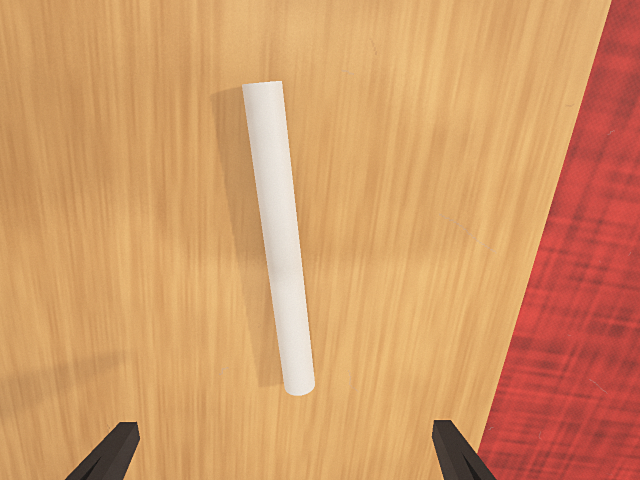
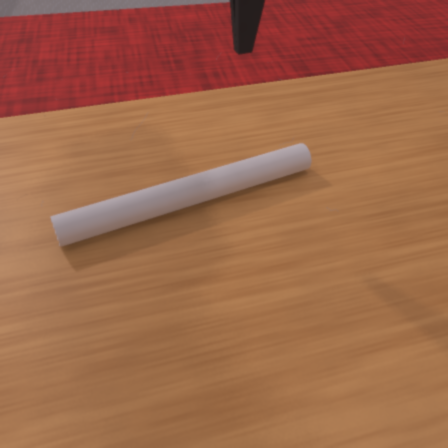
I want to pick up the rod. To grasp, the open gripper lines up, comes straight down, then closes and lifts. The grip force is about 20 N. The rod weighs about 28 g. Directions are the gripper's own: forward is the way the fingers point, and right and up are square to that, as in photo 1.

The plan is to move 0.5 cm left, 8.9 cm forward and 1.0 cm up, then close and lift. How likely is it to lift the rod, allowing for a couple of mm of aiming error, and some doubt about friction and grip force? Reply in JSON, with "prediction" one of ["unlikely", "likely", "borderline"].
{"prediction": "borderline"}

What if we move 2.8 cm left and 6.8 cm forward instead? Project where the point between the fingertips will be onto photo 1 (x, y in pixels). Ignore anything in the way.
(229, 305)

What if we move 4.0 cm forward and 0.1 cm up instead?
(293, 342)

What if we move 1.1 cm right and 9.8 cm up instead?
(333, 33)

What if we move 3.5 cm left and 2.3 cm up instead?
(146, 359)

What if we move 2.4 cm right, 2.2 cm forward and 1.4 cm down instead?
(364, 412)

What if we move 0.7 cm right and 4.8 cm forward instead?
(312, 331)
